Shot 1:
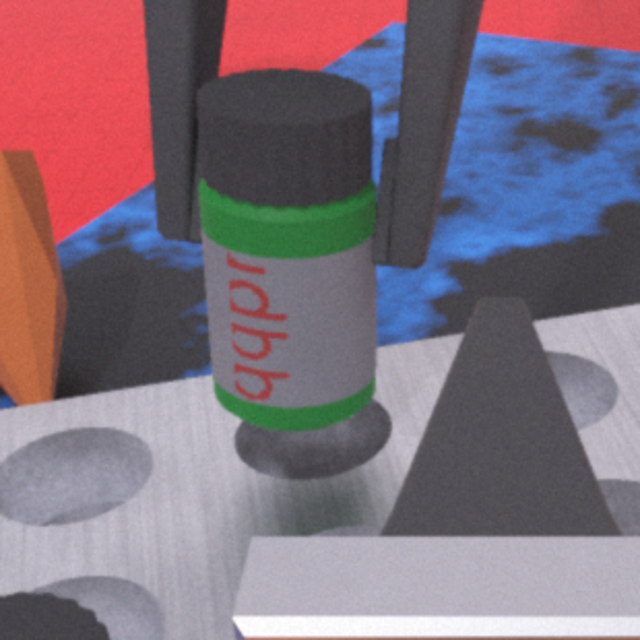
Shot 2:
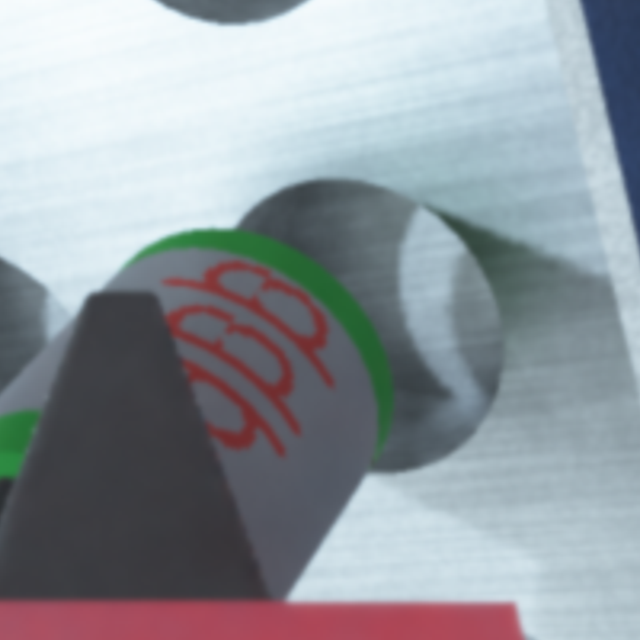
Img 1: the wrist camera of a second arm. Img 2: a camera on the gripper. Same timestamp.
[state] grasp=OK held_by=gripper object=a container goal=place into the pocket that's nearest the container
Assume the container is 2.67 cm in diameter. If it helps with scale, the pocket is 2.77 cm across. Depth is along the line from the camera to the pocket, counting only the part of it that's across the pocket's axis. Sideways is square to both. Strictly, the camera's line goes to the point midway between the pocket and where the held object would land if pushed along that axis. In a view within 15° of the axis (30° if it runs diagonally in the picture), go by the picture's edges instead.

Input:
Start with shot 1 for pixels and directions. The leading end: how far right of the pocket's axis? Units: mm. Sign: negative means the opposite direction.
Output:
-2
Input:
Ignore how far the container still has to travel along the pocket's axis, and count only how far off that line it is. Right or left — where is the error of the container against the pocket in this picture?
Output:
Left
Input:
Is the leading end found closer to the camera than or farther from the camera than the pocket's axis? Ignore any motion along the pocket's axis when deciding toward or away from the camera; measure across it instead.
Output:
closer
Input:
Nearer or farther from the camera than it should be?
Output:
nearer
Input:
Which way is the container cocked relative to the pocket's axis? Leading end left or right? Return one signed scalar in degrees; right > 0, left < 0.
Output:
-6
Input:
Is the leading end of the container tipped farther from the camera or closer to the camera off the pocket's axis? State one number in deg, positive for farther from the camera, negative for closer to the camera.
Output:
-2
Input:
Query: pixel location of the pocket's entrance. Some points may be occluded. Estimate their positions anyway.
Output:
[313, 431]
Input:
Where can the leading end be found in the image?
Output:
[296, 395]
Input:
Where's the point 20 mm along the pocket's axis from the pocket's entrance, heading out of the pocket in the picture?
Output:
[298, 333]
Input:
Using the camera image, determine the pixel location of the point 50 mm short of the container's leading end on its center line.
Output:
[285, 100]
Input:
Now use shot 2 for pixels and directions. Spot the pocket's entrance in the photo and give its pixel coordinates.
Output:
[352, 330]
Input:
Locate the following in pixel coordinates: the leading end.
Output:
[251, 361]
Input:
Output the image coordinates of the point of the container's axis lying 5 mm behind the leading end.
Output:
[227, 391]
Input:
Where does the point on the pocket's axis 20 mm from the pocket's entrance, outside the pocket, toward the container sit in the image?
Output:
[251, 426]
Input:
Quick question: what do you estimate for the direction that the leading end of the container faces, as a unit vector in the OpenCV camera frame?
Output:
[0.43, -0.54, 0.73]
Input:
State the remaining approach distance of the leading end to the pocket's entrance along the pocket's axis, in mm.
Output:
11 mm
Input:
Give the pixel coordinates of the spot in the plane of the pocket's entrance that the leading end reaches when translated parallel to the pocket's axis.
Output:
[304, 313]
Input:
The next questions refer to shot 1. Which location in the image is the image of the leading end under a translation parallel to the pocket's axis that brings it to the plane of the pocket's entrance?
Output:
[304, 447]
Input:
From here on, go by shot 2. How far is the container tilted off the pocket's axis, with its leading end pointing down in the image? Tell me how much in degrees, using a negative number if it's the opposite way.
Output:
-6
